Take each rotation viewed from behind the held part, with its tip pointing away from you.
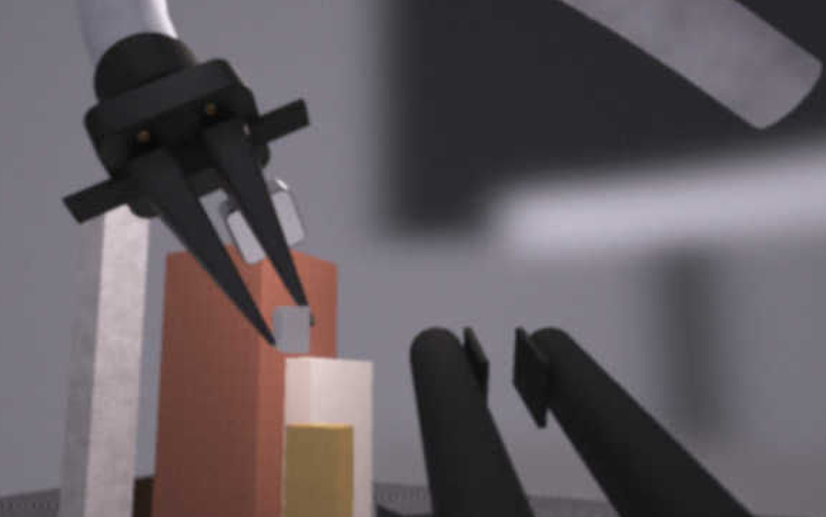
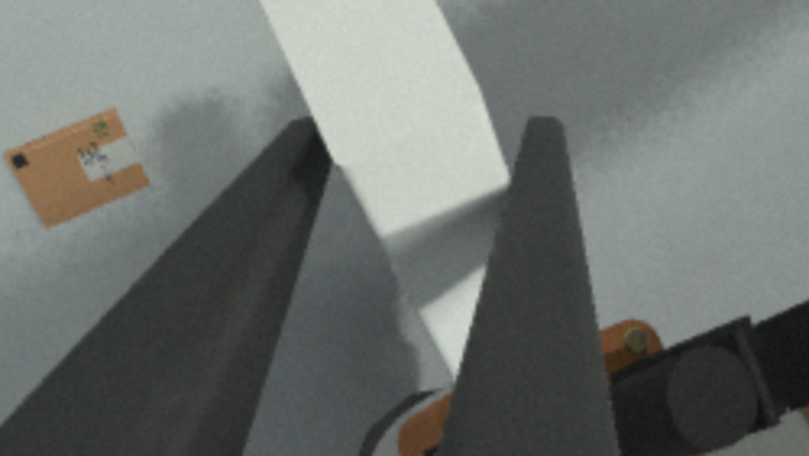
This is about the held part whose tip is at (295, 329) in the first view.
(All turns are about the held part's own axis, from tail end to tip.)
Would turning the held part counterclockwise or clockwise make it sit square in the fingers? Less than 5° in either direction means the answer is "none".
Clockwise
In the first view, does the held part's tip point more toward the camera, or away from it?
Toward
